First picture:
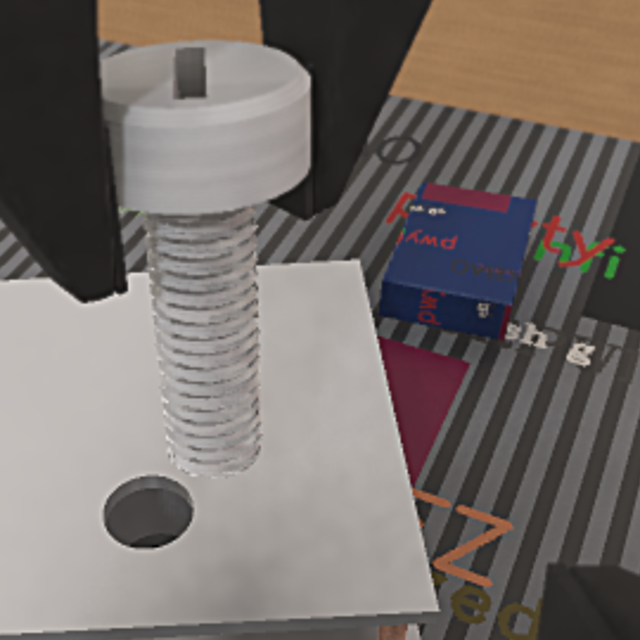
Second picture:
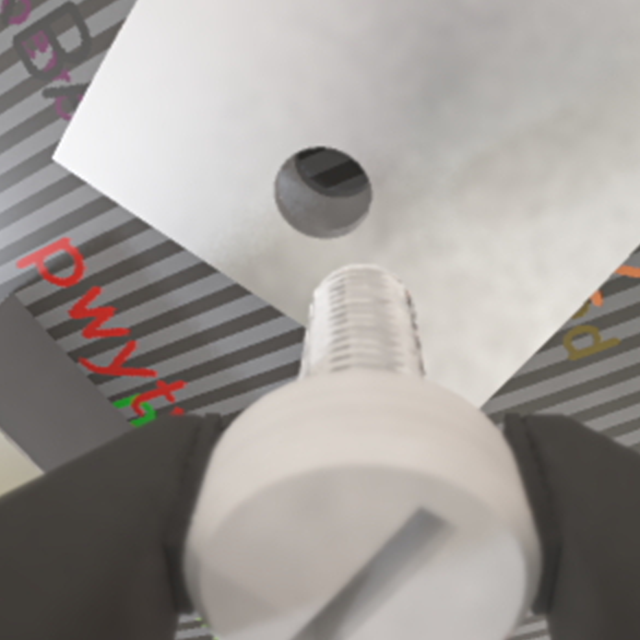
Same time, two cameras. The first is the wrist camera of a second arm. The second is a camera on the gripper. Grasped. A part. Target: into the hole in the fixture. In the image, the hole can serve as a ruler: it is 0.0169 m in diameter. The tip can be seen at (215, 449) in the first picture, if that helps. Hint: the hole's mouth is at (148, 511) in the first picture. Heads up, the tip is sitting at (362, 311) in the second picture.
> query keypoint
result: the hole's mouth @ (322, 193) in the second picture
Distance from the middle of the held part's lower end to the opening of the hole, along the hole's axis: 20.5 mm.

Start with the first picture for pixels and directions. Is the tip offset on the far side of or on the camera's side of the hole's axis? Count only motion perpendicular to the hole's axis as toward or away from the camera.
Camera's side

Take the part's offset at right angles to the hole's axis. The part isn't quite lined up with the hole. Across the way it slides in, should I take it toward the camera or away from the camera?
away

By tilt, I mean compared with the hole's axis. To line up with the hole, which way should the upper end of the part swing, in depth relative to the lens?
Toward the lens

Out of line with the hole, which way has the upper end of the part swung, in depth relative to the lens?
Away from the lens

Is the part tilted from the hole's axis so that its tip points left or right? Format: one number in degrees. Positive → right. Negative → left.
-1

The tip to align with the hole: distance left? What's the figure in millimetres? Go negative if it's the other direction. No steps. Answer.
12.9
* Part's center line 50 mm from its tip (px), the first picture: (195, 161)
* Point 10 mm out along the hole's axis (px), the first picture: (142, 477)
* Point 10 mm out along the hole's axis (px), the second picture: (313, 217)
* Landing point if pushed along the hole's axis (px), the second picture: (374, 252)
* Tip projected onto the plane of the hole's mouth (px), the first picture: (220, 522)

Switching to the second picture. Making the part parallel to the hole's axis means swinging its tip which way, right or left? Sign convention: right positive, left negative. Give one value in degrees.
4

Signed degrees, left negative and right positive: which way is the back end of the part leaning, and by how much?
+4°
